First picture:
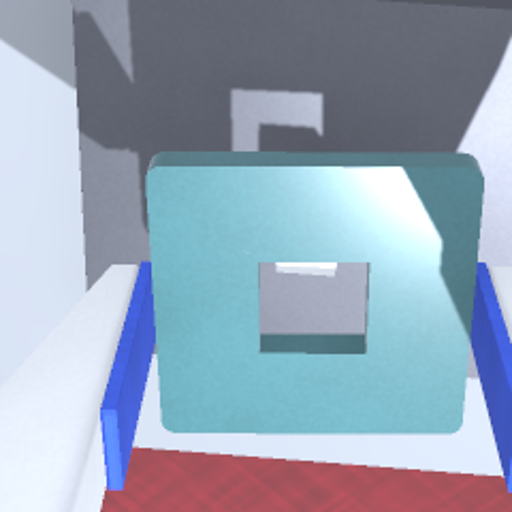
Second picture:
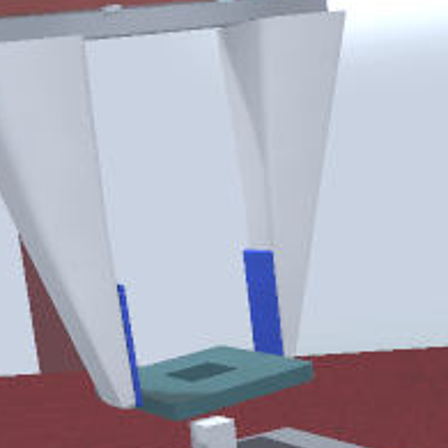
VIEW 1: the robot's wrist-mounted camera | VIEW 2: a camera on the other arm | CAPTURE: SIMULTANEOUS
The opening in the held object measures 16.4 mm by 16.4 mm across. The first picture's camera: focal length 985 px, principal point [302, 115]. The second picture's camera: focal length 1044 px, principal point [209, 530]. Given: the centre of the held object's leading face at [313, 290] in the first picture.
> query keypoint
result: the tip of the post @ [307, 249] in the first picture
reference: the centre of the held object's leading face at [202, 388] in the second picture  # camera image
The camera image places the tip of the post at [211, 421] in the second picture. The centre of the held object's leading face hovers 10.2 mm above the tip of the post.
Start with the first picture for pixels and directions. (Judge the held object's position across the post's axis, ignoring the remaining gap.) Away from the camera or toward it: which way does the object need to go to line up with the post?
toward
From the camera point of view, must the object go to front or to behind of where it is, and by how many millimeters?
To front, 0.7 mm
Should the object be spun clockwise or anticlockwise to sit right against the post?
clockwise
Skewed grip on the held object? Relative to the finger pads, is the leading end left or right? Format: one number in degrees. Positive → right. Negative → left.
0
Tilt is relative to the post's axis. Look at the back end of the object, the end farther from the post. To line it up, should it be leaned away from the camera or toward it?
Away
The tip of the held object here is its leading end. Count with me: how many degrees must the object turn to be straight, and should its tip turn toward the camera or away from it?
2 degrees, toward the camera.
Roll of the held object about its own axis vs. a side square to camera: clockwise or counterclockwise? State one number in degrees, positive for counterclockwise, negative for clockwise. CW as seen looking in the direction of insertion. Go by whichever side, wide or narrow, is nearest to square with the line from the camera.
-1
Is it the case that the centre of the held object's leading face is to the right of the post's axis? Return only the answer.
Yes
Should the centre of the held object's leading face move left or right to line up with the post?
Left
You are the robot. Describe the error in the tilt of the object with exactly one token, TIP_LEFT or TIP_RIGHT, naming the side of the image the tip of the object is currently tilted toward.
TIP_LEFT
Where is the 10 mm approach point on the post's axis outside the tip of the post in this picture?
[304, 285]
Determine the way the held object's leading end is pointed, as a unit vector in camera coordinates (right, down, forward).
[0.00, -0.41, 0.91]
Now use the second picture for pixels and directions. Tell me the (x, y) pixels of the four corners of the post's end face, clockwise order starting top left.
[189, 422], [217, 415], [234, 420], [206, 426]
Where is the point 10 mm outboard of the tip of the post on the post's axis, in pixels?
[208, 388]
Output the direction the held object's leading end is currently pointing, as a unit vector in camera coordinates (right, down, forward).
[0.13, 0.92, 0.37]
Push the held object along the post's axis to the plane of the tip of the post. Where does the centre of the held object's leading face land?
[206, 421]
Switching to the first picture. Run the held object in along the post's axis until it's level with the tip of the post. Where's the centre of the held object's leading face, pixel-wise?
[315, 253]
